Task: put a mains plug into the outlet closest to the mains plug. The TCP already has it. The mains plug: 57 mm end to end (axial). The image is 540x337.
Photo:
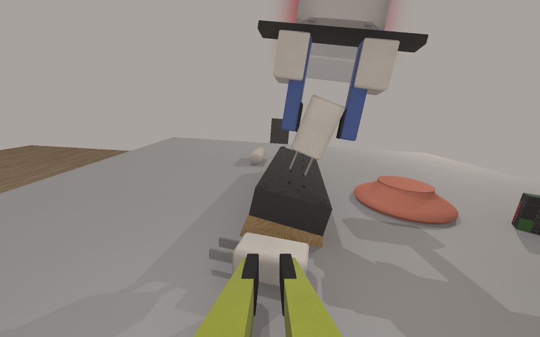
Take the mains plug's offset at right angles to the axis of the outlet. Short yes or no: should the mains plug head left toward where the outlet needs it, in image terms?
No
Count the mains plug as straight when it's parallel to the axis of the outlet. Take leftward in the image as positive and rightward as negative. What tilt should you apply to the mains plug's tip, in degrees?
-7°
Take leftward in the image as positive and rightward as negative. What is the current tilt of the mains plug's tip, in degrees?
7°
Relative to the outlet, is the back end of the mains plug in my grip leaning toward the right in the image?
Yes
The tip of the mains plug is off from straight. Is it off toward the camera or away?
away
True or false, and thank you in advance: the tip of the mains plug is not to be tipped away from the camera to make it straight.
True
